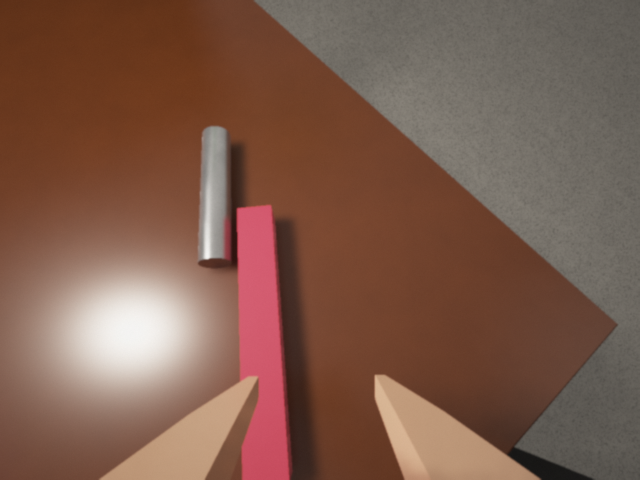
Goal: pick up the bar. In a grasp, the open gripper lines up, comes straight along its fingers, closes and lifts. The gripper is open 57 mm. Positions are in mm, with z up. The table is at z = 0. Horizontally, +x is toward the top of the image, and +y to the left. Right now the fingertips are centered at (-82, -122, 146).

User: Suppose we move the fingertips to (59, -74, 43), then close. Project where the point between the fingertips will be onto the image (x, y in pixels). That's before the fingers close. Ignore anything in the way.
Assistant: (267, 219)

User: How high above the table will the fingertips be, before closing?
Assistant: 43 mm

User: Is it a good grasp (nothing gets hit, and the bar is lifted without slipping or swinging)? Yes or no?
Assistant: No
